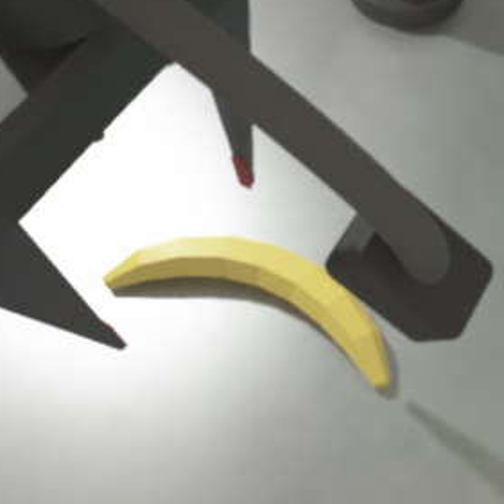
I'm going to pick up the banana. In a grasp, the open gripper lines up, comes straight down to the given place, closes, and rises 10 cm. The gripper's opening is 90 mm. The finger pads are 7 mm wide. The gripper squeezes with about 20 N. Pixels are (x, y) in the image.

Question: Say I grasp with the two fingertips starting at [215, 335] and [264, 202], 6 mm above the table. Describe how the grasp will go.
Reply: It's held firmly, and lifts cleanly.
